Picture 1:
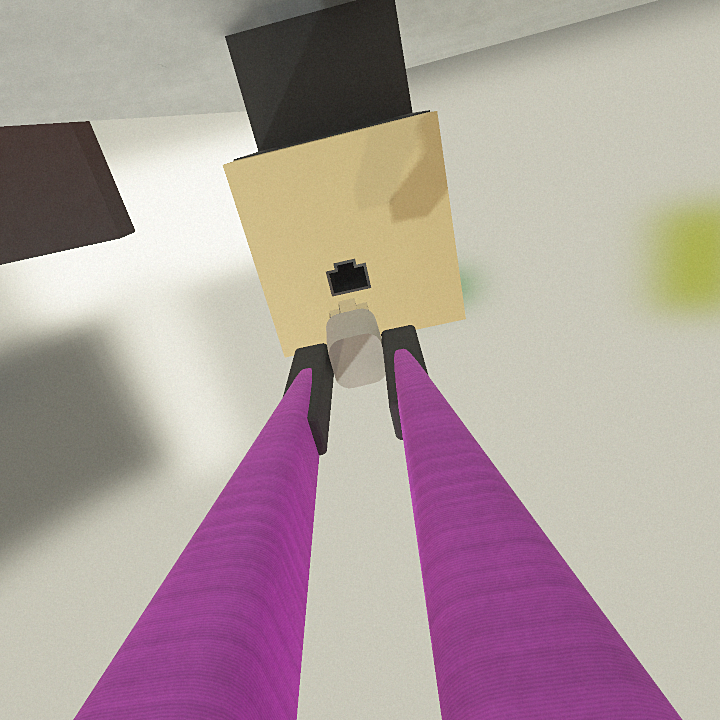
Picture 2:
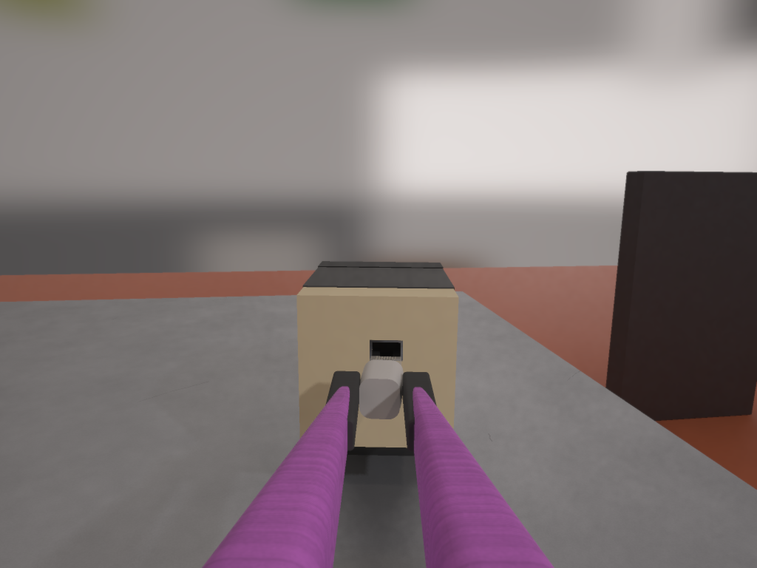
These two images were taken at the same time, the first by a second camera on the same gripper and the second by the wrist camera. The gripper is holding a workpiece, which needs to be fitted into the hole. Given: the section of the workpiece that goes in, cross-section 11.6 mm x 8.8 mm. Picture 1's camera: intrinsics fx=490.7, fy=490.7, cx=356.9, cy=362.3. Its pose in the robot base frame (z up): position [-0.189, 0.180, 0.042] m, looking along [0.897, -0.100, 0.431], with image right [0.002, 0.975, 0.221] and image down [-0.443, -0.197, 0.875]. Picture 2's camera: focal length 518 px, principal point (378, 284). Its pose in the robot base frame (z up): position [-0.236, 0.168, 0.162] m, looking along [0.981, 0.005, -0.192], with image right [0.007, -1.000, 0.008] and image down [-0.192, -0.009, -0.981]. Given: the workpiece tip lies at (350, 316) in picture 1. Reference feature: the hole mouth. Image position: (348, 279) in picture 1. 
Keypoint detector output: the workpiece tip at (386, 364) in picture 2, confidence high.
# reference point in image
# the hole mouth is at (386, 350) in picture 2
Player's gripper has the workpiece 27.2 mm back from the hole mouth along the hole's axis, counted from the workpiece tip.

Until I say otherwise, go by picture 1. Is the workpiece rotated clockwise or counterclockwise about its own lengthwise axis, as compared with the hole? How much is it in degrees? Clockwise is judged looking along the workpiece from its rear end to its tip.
0°

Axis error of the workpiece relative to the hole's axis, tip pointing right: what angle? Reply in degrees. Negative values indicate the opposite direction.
-3

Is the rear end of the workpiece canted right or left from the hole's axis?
right

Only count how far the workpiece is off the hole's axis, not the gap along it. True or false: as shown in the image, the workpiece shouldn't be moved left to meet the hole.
False

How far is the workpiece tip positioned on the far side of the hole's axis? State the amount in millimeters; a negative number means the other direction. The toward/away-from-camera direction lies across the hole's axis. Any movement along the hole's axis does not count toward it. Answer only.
3.4

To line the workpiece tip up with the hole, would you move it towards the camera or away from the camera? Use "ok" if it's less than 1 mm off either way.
towards
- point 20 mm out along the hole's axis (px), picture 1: (348, 298)
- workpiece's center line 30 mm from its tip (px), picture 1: (357, 357)
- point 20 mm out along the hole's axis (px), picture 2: (385, 366)
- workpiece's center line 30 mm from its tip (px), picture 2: (380, 396)
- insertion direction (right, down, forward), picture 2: [0.02, -0.19, 0.98]
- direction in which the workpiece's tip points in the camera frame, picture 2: [0.08, -0.19, 0.98]
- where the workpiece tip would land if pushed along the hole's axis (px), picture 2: (386, 342)
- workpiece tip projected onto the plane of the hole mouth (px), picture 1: (350, 289)

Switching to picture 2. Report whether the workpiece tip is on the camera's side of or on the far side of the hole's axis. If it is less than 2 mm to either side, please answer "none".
camera's side

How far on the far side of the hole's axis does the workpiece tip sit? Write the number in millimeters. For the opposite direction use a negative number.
-3.4
